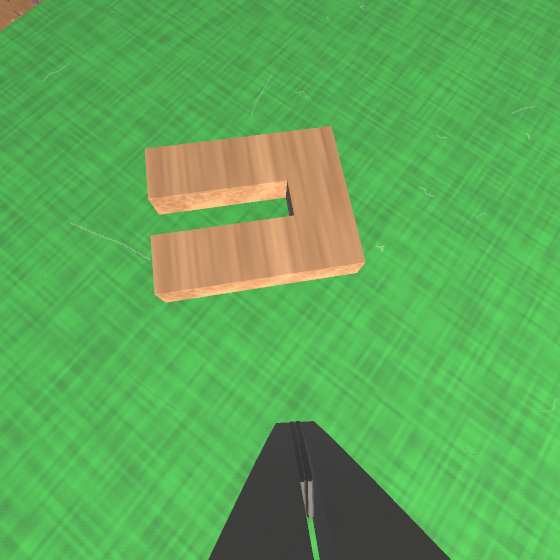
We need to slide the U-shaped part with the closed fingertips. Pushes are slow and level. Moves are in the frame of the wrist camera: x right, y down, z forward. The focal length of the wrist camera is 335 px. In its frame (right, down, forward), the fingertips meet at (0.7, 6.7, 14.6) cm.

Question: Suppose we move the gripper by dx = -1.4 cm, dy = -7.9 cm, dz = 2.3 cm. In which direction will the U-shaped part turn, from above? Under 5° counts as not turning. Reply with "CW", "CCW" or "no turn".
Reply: no turn

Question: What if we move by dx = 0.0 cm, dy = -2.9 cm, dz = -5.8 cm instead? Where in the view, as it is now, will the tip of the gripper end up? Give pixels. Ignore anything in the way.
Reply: (305, 424)
